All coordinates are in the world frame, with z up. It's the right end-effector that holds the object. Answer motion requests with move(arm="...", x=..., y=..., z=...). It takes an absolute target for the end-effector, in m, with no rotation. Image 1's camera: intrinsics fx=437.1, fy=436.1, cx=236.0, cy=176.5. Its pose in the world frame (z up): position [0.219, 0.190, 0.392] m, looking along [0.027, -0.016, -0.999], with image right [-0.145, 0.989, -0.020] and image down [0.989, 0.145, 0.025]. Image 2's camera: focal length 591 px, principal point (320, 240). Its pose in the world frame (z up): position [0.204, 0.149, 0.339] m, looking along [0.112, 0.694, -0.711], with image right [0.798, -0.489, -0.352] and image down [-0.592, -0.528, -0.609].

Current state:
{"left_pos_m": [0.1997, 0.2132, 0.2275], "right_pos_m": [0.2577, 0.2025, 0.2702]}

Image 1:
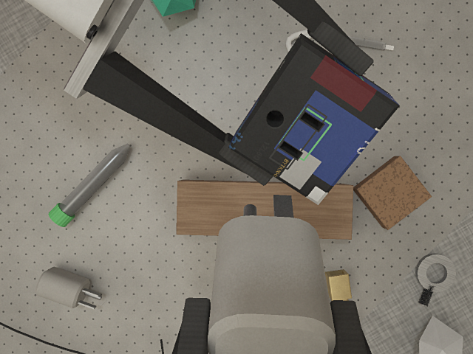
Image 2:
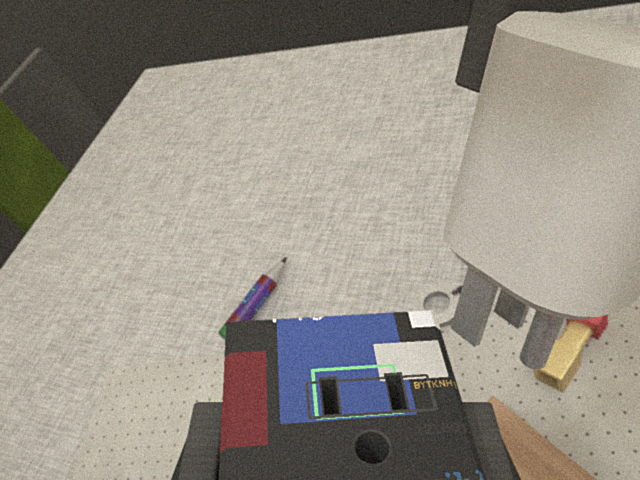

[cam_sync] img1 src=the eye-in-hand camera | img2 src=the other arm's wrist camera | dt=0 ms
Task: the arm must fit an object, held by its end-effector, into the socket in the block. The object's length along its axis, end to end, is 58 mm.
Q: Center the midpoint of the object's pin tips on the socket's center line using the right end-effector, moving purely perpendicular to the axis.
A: move(arm="right", x=0.2306, y=0.2054, z=0.2814)
